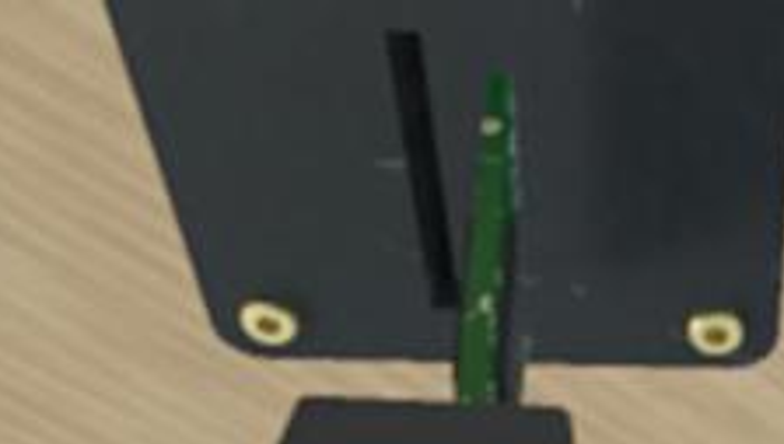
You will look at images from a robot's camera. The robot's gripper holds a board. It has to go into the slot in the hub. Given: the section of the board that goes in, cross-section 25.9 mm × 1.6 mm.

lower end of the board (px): x=510, y=218
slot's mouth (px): x=426, y=182
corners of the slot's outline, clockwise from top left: x=383, y=30, x=420, y=31, x=461, y=309, x=431, y=309
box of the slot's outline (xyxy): [383, 30, 461, 309]
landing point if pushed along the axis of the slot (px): x=514, y=167
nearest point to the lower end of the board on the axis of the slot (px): x=420, y=233
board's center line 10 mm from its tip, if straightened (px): x=501, y=317

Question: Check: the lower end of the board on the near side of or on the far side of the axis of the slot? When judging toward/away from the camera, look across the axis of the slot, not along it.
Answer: near side

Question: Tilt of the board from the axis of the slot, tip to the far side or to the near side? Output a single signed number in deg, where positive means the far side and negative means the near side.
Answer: 0.0

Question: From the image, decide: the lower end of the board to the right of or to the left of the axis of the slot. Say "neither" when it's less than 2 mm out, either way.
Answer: right

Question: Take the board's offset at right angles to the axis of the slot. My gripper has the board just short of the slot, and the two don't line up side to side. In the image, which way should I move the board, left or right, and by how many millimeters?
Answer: Left, 6.6 mm

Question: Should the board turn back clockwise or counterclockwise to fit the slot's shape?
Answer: counterclockwise
